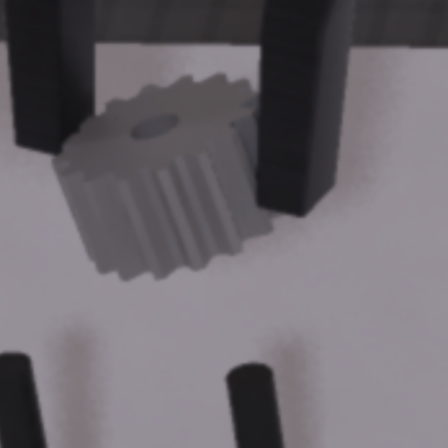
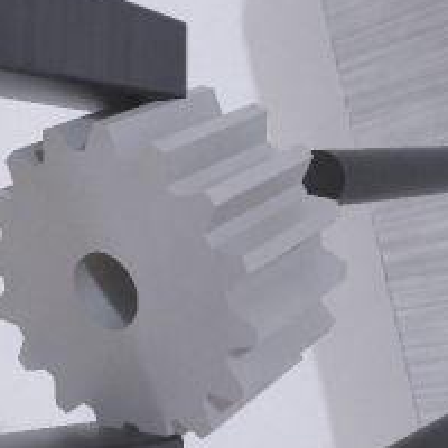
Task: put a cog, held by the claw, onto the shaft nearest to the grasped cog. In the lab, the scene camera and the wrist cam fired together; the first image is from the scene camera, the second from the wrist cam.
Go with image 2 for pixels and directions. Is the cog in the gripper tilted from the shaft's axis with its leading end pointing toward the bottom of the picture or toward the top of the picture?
Up
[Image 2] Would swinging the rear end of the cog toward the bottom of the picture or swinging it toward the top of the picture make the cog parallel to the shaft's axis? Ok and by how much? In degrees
13° up
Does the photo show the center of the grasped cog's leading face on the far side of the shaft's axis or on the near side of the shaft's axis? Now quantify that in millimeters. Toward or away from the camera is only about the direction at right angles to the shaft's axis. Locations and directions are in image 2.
0.8 mm to the near side
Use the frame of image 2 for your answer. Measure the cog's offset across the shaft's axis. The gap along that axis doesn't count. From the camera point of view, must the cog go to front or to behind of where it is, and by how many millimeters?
To behind, 0.8 mm
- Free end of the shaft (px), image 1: (249, 376)
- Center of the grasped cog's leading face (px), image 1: (192, 224)
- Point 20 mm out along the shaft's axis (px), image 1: (231, 253)
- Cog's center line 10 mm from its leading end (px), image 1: (167, 160)
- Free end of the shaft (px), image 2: (317, 179)
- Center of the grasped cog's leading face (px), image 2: (204, 236)
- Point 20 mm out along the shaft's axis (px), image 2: (218, 186)
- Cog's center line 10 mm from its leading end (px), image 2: (141, 271)
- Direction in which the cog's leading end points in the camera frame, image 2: [0.64, -0.30, 0.71]
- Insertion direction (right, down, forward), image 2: [0.66, -0.07, 0.75]
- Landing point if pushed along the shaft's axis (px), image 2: (329, 219)
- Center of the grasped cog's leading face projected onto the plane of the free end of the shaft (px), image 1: (215, 375)
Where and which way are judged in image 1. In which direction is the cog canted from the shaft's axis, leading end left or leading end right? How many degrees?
11° right
